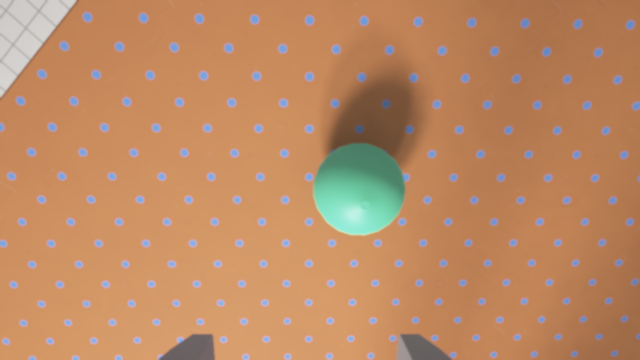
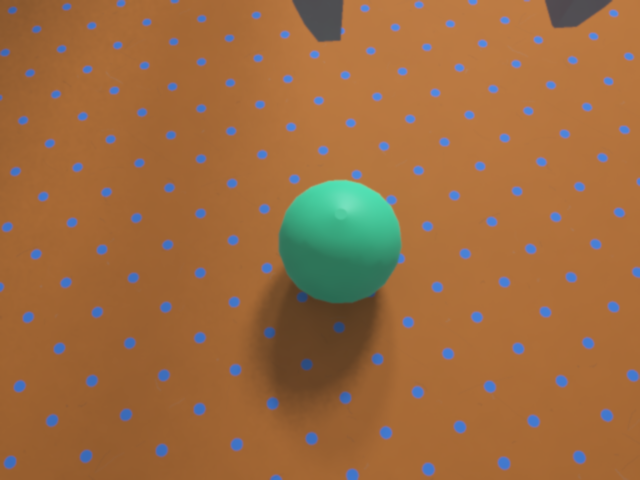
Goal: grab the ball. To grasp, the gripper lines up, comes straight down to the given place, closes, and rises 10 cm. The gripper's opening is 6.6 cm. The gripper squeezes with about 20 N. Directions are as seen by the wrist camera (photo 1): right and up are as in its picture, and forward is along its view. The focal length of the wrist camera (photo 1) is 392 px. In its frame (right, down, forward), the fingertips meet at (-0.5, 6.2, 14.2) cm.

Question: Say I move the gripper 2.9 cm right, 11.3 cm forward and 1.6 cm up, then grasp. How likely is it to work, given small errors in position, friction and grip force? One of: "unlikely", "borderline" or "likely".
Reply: unlikely

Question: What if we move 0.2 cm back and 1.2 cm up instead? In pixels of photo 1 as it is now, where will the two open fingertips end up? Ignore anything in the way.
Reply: (212, 319) and (398, 319)

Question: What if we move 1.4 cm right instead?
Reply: (252, 351) and (434, 351)

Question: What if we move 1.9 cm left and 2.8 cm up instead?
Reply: (161, 273) and (345, 274)

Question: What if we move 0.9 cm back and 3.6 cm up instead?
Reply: (207, 256) and (402, 257)

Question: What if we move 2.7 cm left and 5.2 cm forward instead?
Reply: (189, 305) and (322, 305)
